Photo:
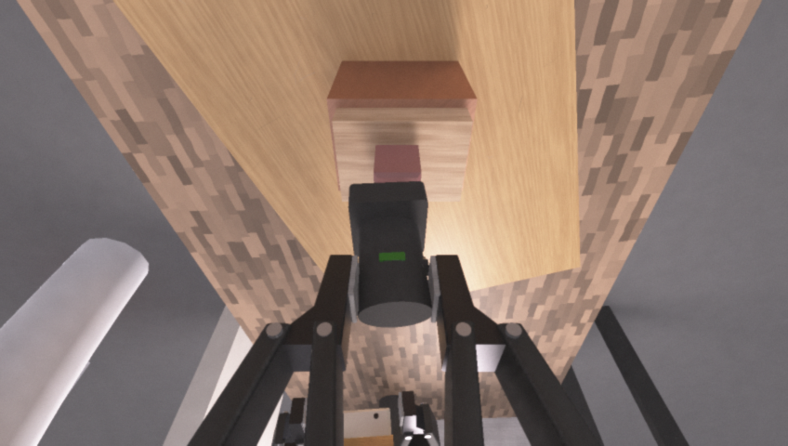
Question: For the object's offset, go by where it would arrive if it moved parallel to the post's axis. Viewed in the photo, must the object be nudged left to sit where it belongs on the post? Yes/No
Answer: No

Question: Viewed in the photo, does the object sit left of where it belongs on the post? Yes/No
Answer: Yes

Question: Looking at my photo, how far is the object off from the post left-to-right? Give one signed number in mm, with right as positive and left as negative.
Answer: -5.0 mm

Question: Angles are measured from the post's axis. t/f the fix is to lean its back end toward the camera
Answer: true

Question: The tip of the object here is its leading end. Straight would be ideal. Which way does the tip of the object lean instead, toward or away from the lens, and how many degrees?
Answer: Toward the lens, 2°

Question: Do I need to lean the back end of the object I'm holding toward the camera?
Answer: Yes.

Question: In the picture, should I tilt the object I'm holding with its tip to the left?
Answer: No

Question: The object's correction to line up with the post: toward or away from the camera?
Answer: Away

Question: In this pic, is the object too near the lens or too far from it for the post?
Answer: Too near
